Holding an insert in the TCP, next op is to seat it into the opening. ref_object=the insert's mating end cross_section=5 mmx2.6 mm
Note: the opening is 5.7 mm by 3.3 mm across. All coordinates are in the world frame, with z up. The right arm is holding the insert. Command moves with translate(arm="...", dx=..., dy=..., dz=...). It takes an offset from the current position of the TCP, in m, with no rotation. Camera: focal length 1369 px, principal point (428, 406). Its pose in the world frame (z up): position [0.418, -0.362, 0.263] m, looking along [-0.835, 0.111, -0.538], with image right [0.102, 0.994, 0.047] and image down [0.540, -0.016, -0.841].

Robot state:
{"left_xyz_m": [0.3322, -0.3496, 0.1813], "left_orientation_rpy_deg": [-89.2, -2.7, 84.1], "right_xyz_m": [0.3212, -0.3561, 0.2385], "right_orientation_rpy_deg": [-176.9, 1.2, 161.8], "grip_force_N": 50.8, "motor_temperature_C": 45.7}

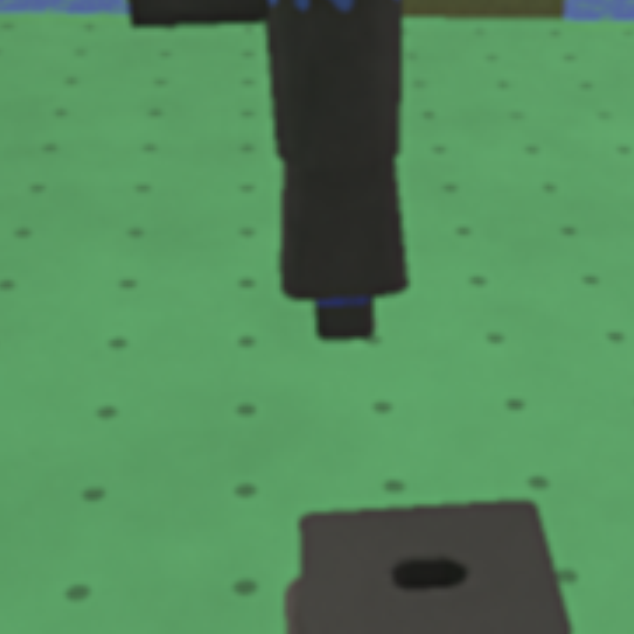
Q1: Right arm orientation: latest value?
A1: [-176.9, 1.2, 161.8]
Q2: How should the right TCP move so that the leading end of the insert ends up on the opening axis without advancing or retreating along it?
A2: translate(arm="right", dx=0.0205, dy=0.0047, dz=0.0003)
